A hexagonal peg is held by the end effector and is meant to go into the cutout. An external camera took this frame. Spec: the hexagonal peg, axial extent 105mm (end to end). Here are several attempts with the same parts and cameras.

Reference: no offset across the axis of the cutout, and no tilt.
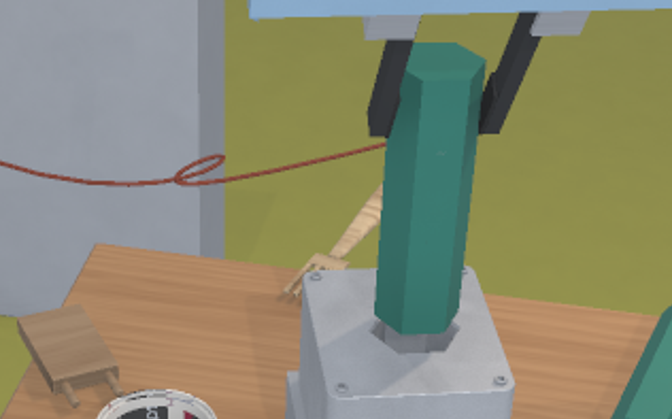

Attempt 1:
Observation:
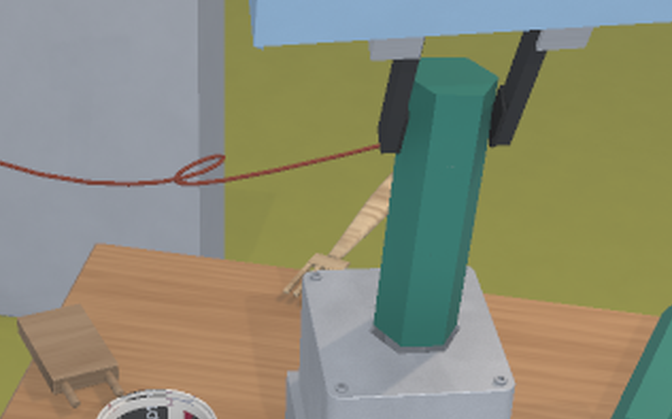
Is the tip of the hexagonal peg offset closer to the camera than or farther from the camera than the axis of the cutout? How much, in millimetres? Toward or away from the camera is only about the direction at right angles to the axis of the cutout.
0 mm
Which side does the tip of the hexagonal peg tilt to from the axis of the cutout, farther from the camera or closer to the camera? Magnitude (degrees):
closer, 1°
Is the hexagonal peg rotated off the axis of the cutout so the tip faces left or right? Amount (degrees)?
left, 3°
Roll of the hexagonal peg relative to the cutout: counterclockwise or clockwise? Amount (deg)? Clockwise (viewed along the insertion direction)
0°
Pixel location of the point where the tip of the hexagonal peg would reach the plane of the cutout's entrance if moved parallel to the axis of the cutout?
[414, 328]
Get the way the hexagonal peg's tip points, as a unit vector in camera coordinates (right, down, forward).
[-0.08, 0.76, 0.64]

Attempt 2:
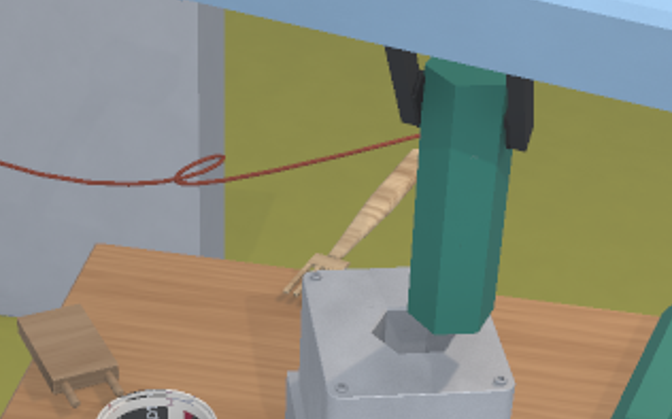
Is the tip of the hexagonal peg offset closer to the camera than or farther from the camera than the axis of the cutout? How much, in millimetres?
closer, 8 mm
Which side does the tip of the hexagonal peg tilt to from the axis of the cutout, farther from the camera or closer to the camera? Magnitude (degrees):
farther, 4°
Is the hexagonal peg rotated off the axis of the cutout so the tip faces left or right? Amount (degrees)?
right, 1°
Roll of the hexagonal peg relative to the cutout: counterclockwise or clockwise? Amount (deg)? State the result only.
clockwise, 2°
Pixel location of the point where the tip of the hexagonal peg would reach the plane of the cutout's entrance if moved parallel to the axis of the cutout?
[447, 343]
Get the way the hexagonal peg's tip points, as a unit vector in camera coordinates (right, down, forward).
[-0.01, 0.72, 0.70]
